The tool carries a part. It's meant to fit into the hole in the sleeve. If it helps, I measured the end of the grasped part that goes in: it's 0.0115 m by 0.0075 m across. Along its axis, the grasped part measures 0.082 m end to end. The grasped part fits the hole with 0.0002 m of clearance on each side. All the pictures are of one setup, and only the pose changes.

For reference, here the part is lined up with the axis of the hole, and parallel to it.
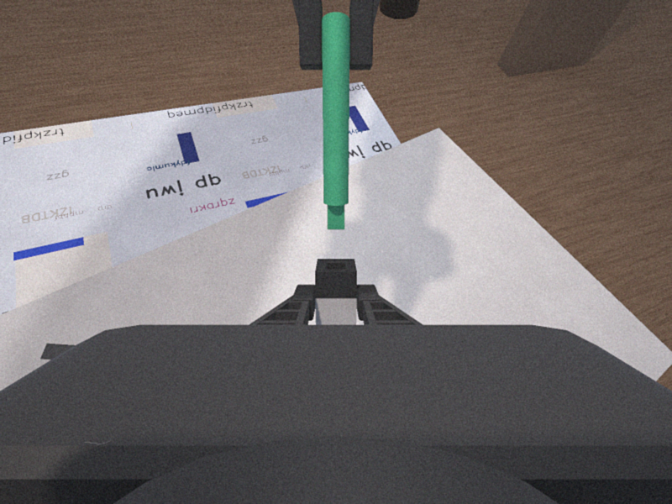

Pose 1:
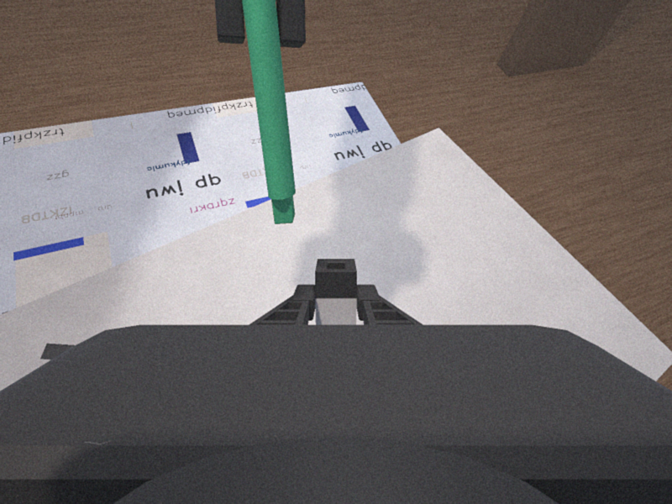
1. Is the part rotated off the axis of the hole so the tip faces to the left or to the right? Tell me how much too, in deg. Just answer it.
Right, 4.4°

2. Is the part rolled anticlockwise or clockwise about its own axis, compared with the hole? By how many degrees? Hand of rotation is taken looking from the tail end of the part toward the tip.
Anticlockwise, 1.0°

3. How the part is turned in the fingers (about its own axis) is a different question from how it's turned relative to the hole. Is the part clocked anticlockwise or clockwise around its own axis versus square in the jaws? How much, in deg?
Clockwise, 15.3°

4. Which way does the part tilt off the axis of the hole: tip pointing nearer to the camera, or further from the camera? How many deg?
Further, 7.2°

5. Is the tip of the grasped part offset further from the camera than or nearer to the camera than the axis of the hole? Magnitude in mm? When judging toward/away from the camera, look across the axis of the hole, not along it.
Nearer, 8.9 mm
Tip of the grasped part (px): (285, 219)
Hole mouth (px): (335, 265)

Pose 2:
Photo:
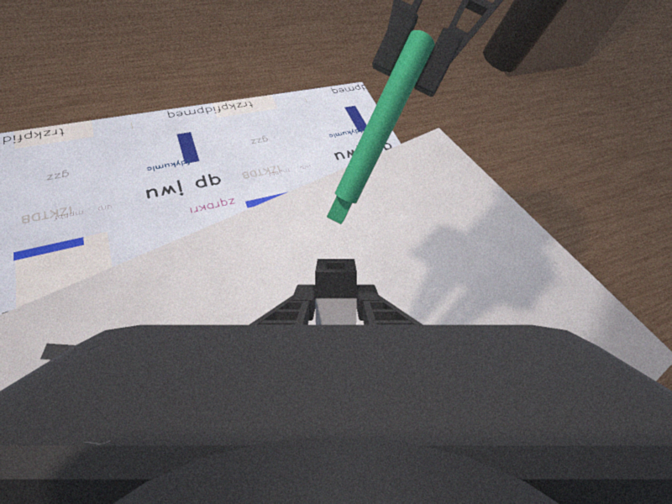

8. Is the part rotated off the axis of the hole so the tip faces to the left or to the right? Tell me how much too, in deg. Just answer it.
Left, 25.6°

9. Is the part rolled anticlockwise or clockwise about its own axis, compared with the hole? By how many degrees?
Clockwise, 6.9°

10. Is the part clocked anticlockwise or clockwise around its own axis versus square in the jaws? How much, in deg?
0.0°

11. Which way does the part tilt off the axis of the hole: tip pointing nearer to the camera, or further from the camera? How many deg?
Further, 2.1°

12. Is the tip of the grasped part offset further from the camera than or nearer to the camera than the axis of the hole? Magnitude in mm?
Further, 7.3 mm
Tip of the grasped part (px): (335, 219)
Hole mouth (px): (335, 265)

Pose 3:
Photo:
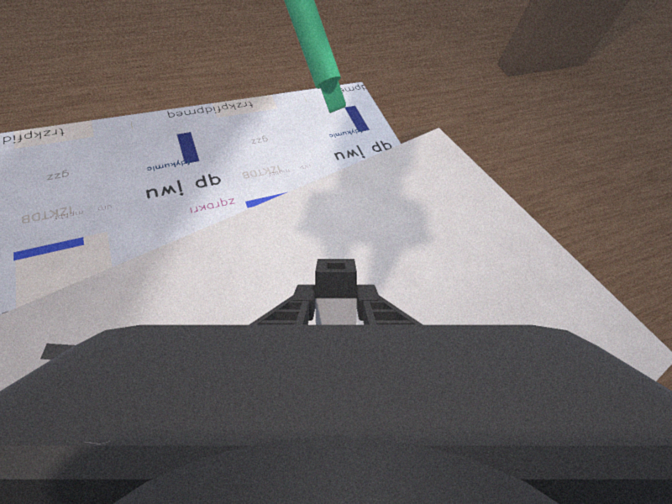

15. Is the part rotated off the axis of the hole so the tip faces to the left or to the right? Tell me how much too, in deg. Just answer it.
Right, 20.7°

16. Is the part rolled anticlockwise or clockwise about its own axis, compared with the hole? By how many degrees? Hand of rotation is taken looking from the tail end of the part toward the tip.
0.0°

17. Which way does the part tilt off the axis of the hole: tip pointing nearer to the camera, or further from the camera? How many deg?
Further, 1.6°

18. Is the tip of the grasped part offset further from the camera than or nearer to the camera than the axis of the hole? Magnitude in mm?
Further, 1.8 mm
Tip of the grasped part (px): (337, 109)
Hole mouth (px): (335, 265)

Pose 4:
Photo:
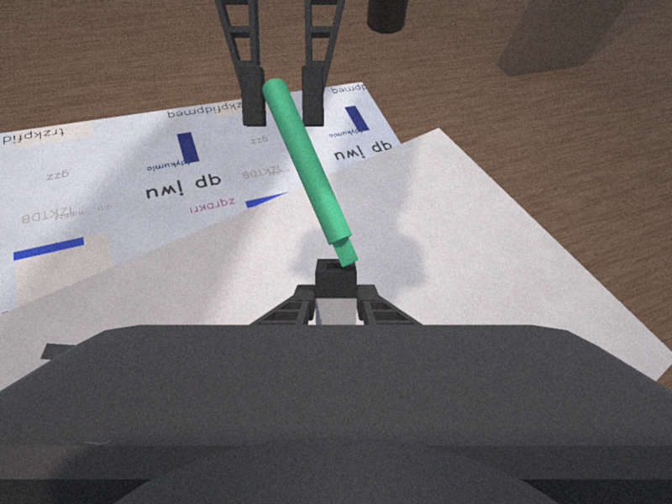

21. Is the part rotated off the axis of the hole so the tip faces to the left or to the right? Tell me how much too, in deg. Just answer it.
Right, 23.9°

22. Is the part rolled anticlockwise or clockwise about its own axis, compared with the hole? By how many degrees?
0.0°

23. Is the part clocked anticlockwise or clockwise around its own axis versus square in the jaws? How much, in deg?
Clockwise, 3.1°

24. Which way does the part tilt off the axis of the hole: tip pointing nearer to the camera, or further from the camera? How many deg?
Nearer, 14.4°

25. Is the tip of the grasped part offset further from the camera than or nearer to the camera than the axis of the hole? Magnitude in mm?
Nearer, 8.0 mm
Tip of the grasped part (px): (350, 263)
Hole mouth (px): (335, 265)

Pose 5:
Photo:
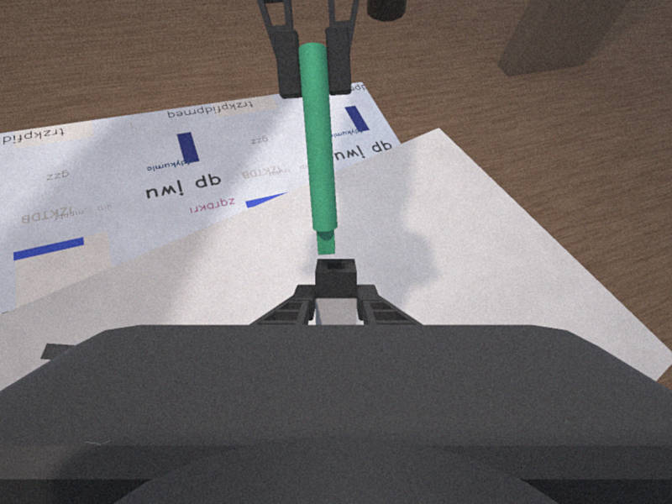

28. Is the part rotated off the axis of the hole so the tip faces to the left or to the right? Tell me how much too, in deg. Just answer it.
Right, 3.7°

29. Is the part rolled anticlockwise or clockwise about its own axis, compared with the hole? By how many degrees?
0.0°

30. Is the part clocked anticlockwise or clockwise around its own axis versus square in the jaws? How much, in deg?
0.0°

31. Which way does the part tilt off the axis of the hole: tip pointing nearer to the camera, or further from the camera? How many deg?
Nearer, 0.1°

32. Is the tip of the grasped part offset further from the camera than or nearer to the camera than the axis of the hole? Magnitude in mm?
Nearer, 1.5 mm
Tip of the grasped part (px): (327, 251)
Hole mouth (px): (335, 265)

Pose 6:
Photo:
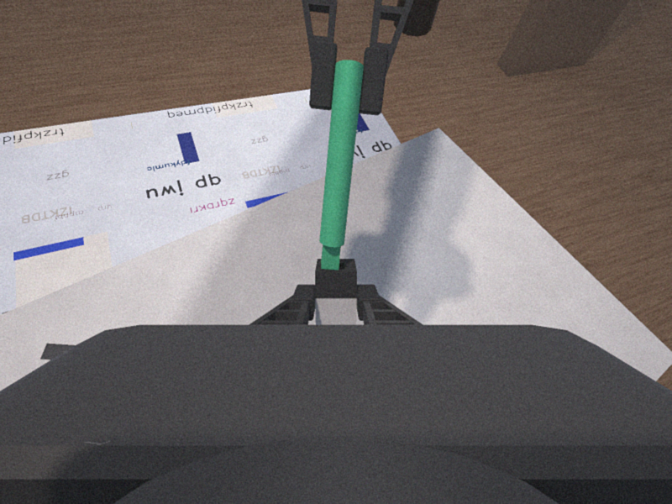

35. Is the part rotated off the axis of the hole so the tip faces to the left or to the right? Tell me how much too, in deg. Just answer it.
Left, 5.8°

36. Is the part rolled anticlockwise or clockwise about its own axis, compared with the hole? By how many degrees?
Anticlockwise, 2.2°

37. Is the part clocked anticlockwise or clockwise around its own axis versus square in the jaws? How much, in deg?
Anticlockwise, 2.2°

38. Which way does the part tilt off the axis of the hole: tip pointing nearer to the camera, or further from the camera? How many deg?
Further, 0.1°

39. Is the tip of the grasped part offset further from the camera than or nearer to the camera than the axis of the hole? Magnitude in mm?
Nearer, 3.4 mm
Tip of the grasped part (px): (329, 265)
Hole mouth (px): (335, 265)

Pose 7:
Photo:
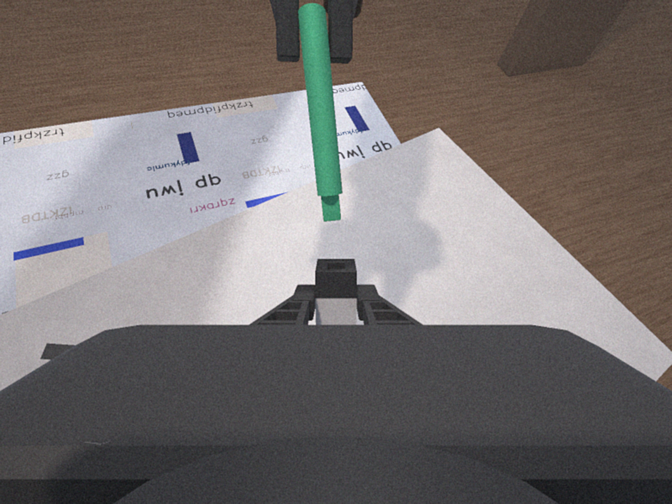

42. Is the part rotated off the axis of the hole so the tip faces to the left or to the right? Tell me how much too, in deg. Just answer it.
Right, 5.6°

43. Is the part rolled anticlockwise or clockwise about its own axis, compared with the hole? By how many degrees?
Clockwise, 0.9°

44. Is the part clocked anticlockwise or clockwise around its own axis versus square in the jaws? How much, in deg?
Clockwise, 9.5°

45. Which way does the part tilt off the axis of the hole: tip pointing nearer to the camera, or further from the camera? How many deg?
Nearer, 2.2°

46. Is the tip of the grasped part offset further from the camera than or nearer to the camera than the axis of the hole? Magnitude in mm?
Nearer, 0.7 mm
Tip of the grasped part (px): (332, 219)
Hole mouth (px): (335, 265)
